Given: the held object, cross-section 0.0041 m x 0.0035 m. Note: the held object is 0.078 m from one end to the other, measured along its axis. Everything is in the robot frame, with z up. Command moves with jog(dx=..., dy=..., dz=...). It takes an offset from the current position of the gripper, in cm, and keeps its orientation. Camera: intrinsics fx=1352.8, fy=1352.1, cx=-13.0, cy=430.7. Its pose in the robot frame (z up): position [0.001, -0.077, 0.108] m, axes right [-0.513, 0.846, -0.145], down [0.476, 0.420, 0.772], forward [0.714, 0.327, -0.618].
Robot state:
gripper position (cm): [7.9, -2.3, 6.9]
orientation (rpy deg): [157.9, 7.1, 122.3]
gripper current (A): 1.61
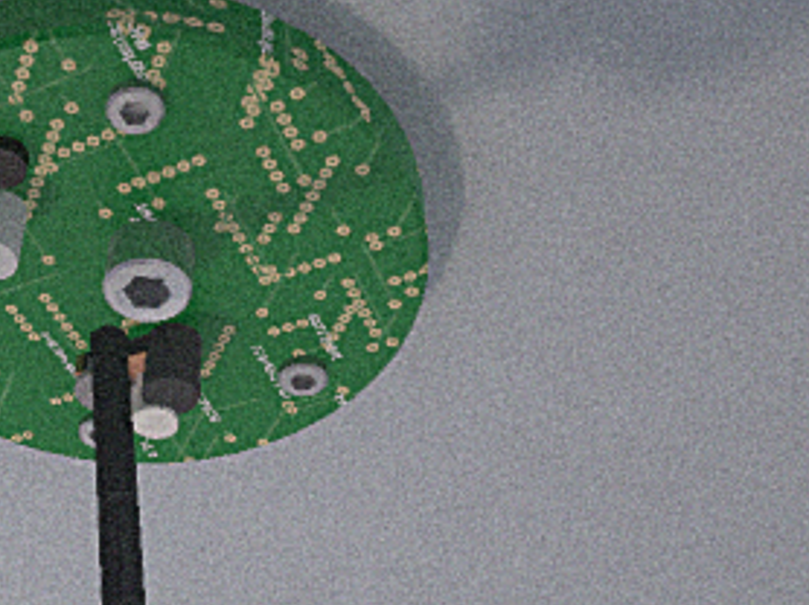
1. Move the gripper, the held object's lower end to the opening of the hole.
jog(dx=-0.4, dy=0.2, dz=-0.4)
